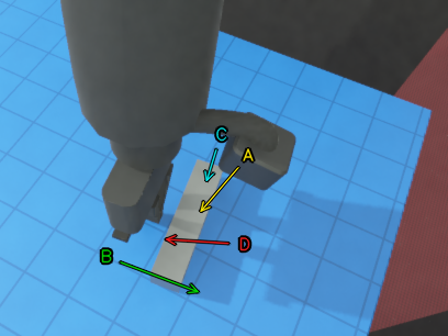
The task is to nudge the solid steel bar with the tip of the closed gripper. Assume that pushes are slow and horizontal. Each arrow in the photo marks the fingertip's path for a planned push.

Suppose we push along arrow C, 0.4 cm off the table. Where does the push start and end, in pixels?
From [216, 149] to [206, 180]

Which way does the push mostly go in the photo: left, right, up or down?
down

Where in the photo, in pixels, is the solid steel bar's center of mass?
[188, 223]

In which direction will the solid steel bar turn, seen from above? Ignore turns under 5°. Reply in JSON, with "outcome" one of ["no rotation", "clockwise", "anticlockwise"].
{"outcome": "no rotation"}
